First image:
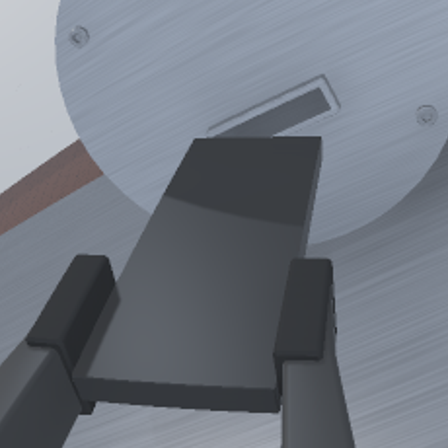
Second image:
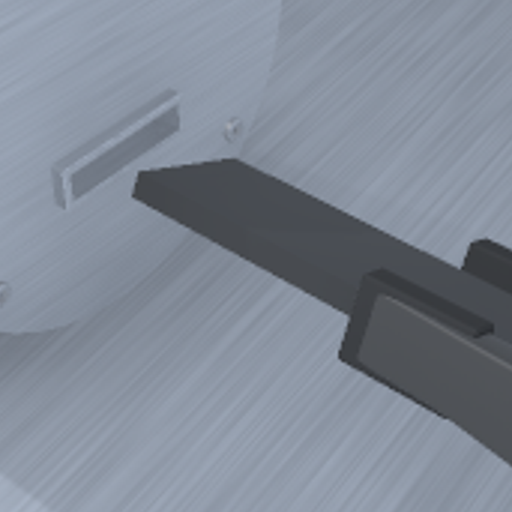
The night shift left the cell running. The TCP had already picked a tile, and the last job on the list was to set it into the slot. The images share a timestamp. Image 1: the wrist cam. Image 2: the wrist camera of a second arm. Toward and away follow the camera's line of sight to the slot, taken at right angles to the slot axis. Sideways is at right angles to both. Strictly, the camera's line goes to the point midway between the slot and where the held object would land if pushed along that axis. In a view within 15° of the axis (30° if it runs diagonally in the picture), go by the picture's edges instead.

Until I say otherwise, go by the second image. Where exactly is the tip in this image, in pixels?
(184, 176)

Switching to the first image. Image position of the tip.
(258, 146)

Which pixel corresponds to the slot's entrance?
(270, 123)

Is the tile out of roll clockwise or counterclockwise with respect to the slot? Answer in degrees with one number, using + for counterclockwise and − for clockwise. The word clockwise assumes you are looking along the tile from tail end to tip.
-25

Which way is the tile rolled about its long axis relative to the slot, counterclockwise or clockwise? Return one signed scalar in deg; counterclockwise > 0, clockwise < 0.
-25

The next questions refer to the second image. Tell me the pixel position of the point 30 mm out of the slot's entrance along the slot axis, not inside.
(236, 207)

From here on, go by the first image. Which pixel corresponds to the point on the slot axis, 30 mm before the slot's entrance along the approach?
(250, 178)

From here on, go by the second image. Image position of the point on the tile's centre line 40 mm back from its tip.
(344, 259)

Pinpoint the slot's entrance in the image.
(127, 151)

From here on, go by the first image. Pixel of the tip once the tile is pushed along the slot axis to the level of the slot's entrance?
(268, 119)

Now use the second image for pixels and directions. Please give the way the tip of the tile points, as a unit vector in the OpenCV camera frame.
[-0.72, -0.40, 0.57]

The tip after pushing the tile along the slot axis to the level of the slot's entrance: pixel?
(126, 146)

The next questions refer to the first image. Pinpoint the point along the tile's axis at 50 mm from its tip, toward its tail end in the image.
(211, 275)

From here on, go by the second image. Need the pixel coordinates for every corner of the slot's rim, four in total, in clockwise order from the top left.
(70, 175), (178, 103), (179, 129), (73, 202)
